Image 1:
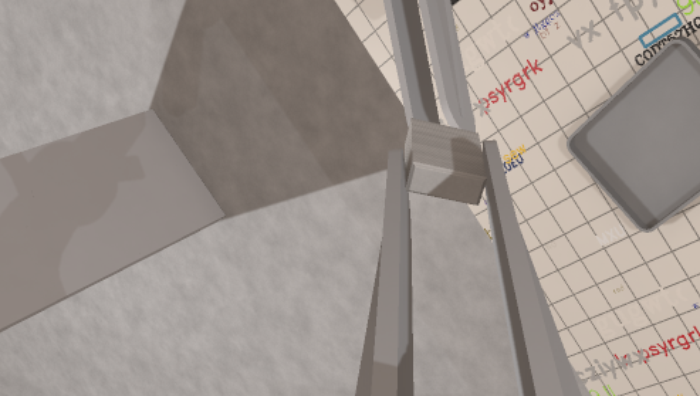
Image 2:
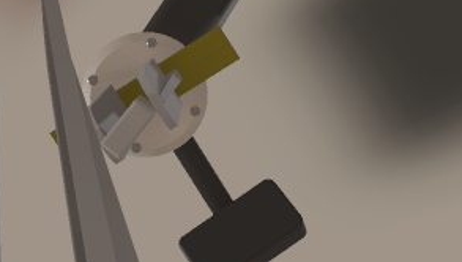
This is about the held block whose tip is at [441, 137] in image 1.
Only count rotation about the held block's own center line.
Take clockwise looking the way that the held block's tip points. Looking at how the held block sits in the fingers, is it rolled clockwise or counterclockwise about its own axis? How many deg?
clockwise, 19°

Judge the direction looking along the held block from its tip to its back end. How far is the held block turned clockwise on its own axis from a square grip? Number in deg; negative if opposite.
-19

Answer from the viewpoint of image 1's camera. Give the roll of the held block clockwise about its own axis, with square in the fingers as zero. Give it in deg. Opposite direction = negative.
+19
